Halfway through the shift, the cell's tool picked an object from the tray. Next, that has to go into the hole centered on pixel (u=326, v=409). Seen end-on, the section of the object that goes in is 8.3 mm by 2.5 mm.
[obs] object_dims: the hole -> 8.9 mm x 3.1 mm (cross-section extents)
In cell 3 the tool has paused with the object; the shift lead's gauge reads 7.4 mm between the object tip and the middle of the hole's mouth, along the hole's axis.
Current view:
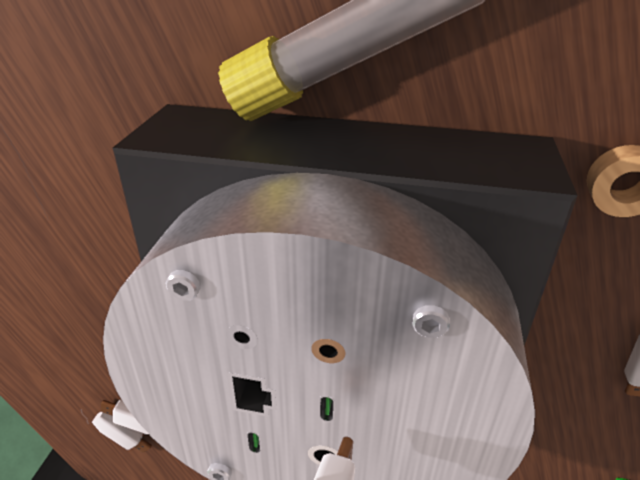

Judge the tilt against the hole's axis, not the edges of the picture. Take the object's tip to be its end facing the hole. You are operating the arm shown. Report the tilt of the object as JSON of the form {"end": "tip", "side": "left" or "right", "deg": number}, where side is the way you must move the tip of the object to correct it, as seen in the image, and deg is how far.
{"end": "tip", "side": "left", "deg": 8}
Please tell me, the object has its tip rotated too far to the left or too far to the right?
Too far to the right.
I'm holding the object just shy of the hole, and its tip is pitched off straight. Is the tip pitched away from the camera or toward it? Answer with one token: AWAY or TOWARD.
AWAY
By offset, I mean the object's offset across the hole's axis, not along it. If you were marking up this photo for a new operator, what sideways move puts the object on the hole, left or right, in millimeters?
Left, 6 mm
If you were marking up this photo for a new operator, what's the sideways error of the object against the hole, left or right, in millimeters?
Right, 6 mm
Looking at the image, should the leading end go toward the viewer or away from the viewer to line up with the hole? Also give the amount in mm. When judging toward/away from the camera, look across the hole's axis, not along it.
2 mm toward
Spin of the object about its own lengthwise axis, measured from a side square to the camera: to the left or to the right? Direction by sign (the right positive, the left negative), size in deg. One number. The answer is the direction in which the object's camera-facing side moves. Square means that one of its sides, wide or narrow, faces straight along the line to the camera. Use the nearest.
-10
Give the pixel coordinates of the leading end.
(347, 450)
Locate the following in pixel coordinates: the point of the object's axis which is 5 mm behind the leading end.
(341, 467)
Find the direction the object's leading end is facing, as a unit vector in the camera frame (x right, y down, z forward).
[0.31, -0.37, 0.87]
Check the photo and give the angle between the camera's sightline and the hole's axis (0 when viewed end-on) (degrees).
55
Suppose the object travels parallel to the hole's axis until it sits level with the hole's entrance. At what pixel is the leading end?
(352, 421)
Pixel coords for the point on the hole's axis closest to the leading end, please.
(320, 437)
